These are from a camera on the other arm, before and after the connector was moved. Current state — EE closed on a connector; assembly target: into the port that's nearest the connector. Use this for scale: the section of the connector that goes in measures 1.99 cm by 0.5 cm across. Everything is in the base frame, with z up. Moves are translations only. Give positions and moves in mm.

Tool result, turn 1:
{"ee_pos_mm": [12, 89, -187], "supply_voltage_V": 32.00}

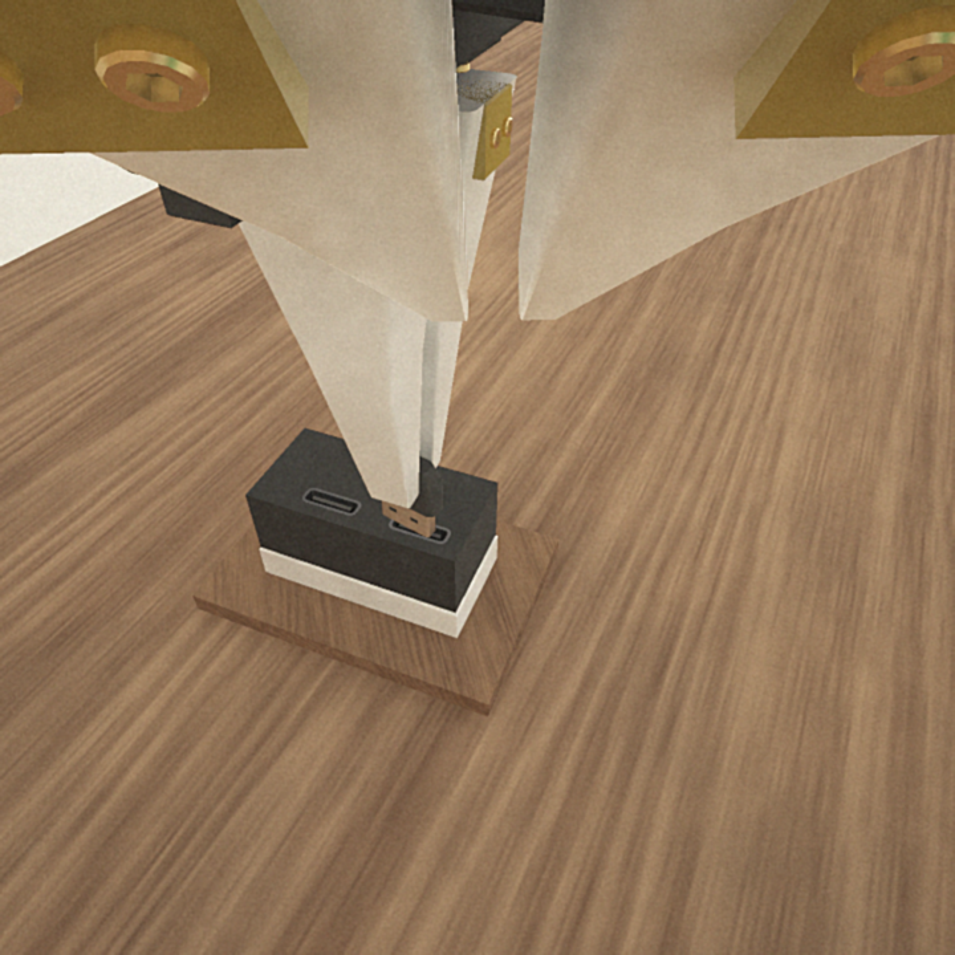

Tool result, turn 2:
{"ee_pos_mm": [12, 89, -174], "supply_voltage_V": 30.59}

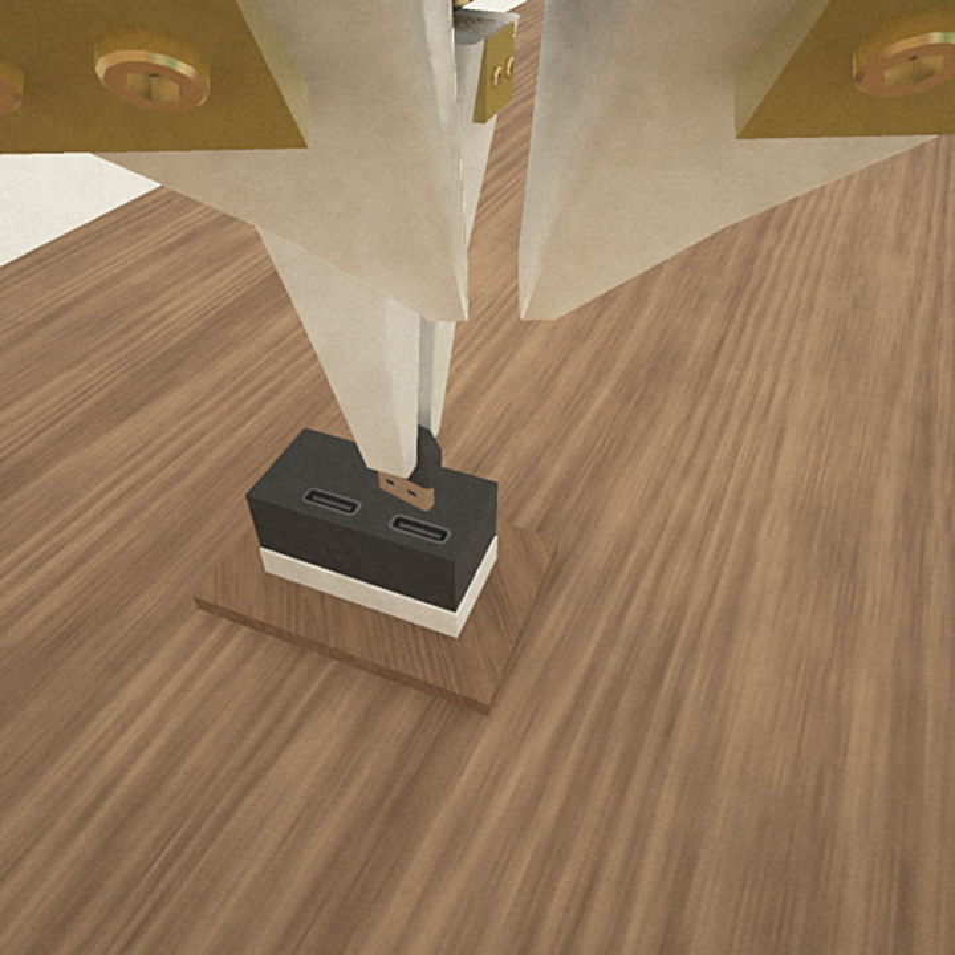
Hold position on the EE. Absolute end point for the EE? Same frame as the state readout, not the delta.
[12, 89, -174]
